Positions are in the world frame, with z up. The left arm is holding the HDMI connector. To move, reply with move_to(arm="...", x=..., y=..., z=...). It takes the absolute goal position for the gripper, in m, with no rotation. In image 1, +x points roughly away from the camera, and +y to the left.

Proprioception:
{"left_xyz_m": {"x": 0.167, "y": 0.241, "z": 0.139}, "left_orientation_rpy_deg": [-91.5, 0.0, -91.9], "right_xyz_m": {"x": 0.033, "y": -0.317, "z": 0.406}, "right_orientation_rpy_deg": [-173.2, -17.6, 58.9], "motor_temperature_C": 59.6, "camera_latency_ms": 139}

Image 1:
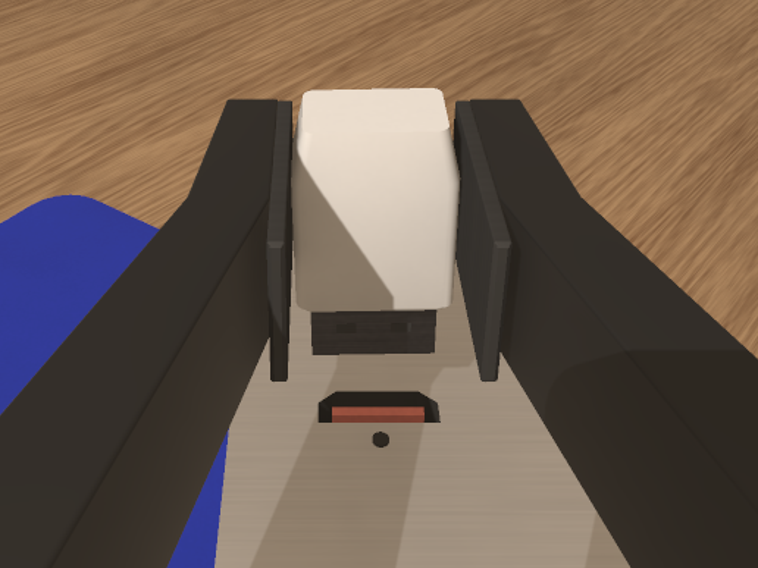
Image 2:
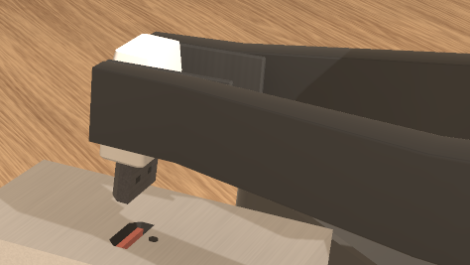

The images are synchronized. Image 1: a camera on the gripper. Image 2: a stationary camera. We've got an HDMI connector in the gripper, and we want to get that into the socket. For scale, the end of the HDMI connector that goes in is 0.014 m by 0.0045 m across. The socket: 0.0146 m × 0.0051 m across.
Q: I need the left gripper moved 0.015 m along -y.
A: move_to(arm="left", x=0.167, y=0.226, z=0.139)
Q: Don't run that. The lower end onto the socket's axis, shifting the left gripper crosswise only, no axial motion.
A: move_to(arm="left", x=0.167, y=0.240, z=0.139)
